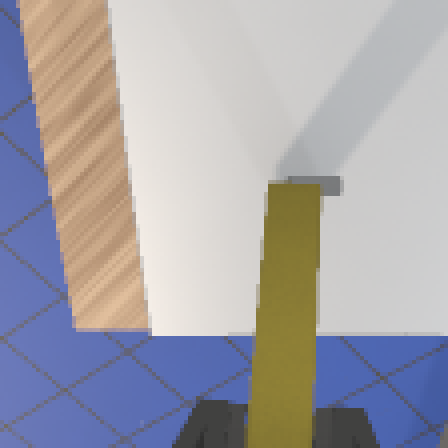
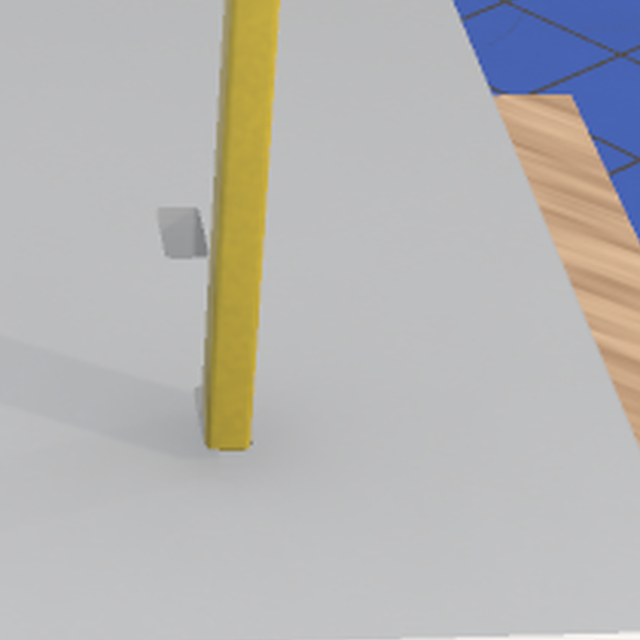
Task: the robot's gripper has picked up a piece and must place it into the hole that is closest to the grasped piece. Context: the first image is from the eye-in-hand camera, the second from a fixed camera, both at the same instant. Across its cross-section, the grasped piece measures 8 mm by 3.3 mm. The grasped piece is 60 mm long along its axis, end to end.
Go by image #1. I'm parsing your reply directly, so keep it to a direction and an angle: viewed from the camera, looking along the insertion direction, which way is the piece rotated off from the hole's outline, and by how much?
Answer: clockwise 5°
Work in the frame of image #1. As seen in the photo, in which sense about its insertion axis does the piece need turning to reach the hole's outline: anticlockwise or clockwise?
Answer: anticlockwise
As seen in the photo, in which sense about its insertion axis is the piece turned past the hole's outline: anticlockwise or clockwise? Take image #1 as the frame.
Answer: clockwise
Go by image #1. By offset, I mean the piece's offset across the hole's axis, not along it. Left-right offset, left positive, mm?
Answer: 3 mm
